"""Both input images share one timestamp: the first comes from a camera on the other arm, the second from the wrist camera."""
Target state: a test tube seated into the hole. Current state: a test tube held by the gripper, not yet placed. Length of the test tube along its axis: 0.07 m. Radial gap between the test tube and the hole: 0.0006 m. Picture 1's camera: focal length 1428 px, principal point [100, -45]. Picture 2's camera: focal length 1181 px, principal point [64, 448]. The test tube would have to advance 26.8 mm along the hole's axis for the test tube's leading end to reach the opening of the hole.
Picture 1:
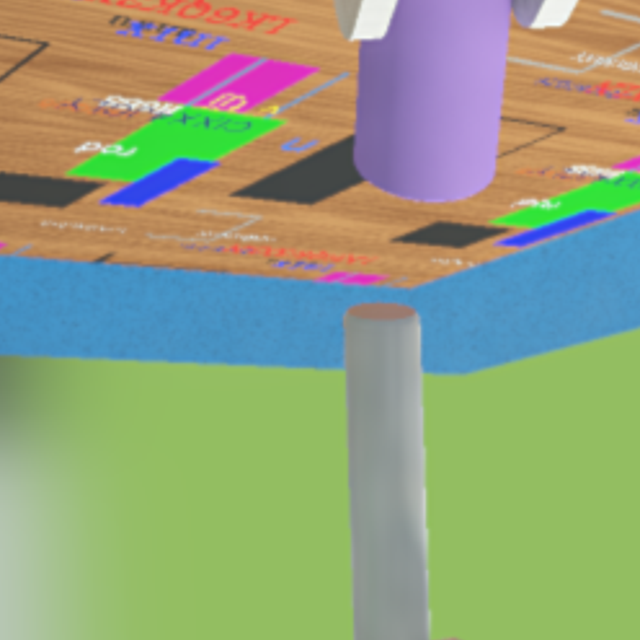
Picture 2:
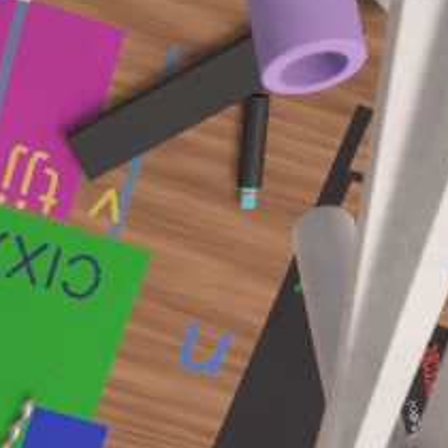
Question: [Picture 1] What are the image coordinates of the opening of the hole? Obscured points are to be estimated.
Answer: [423, 164]
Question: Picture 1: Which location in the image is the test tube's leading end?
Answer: [381, 311]
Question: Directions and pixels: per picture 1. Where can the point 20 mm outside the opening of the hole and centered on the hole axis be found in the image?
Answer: [413, 287]
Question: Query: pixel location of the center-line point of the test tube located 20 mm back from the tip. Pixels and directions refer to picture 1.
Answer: [385, 450]
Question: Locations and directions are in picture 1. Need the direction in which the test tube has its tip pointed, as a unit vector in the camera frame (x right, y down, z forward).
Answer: [-0.03, -1.00, -0.01]
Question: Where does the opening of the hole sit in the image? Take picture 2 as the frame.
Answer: [313, 69]
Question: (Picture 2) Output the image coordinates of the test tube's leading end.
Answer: [322, 225]
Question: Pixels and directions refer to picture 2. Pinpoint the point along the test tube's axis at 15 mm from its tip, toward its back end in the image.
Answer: [336, 291]
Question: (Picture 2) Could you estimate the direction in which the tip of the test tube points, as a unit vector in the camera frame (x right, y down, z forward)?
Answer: [-0.04, -0.83, 0.55]
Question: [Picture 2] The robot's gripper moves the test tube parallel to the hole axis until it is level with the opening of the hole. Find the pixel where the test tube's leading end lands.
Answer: [294, 83]
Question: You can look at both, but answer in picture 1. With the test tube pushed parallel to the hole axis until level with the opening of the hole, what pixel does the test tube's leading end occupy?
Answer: [391, 150]
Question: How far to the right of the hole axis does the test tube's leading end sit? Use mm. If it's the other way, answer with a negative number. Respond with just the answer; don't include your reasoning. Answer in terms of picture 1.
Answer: -4.3
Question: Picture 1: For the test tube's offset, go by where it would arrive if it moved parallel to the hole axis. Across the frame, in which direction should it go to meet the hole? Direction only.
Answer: right
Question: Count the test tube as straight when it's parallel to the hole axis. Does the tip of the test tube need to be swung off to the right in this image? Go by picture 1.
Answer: Yes.
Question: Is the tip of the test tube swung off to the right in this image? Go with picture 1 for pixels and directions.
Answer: No.
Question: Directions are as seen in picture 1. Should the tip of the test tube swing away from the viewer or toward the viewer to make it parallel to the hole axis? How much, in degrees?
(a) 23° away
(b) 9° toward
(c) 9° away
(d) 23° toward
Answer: d
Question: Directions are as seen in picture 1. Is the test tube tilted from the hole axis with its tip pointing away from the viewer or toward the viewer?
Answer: away
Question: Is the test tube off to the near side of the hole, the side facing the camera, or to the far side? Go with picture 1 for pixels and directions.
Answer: far
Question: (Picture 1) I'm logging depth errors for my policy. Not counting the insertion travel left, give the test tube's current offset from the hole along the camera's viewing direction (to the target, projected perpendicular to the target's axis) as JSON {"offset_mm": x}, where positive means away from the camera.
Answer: {"offset_mm": 2.8}
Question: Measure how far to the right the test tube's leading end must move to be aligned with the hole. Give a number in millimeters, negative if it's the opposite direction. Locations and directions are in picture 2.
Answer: 3.7
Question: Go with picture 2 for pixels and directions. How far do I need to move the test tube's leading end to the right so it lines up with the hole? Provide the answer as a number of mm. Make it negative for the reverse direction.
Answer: 3.7
